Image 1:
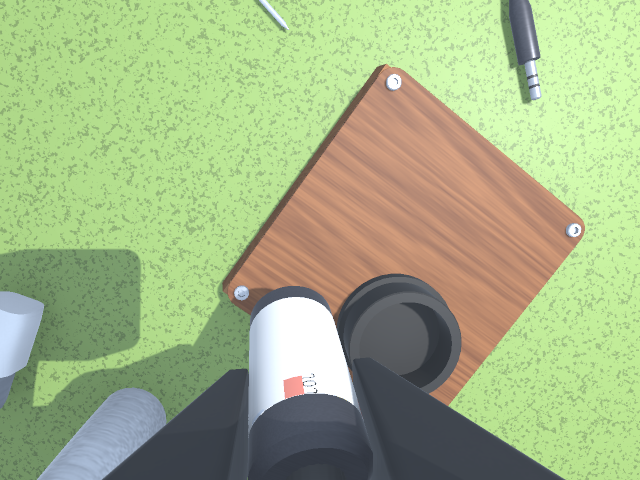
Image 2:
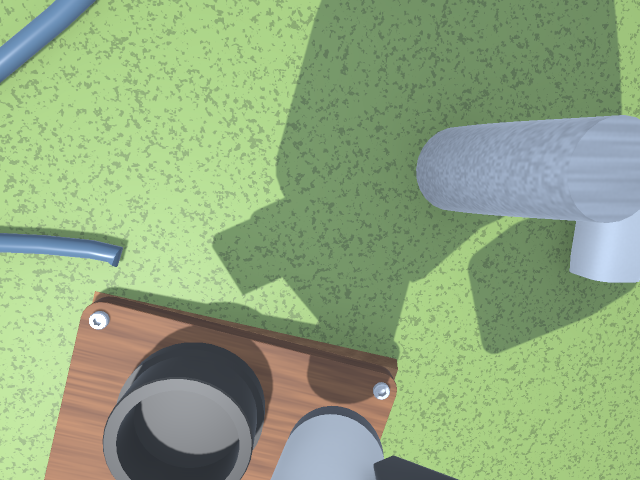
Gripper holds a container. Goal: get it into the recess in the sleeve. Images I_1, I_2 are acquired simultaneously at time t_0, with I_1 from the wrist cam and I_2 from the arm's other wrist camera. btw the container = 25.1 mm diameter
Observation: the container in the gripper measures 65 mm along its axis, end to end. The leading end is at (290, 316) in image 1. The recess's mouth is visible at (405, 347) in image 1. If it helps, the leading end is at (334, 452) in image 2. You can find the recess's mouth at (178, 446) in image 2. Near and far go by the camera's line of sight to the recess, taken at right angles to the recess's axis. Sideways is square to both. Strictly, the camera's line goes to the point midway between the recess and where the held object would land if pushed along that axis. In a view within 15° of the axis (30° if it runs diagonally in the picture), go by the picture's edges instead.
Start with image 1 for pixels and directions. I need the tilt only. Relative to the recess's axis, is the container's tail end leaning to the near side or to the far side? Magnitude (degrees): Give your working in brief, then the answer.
If it were straight, the container would be seen about 20° from end-on
It's seen about 37° from end-on
Its tail end leans 37 - 20 = 17° to the far side, so its leading end points to the near side
Final answer: Far side, 17 degrees

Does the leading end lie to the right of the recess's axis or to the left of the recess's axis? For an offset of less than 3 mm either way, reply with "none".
Left

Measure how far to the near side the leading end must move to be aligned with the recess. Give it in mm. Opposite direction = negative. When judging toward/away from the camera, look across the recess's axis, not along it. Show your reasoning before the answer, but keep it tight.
Image 1: leading end at (290, 316), recess at (405, 347)
Image 2: leading end at (334, 452), recess at (178, 446)
Let g be the gap along the axis, d the offset away from image 1's camera, and s the offset to the right in image 1
s ≈ -30.9 mm
In image 1 it looks -26.7 mm out along the axis: 0.49 g + 0.85 d + 0.2 s = -26.7
In image 2 it looks -9.5 mm out along the axis: 0.64 g - 0.33 d + 0.7 s = -9.5
Solving: g = 5.0 mm, d = -27.0 mm
Final answer: -27.0

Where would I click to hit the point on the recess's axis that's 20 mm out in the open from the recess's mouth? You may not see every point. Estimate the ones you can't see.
(426, 377)

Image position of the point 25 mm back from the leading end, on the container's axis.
(298, 375)

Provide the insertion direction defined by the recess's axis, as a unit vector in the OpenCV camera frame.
[-0.08, -0.15, 0.98]

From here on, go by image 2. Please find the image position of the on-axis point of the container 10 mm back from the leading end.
(332, 473)

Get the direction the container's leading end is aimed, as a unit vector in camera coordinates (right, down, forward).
[0.10, 0.09, 0.99]

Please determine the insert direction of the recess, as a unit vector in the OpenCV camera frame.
[-0.07, -0.16, 0.98]

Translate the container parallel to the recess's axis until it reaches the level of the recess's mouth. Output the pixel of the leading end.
(332, 440)

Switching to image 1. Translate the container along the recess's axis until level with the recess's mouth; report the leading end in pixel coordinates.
(290, 311)
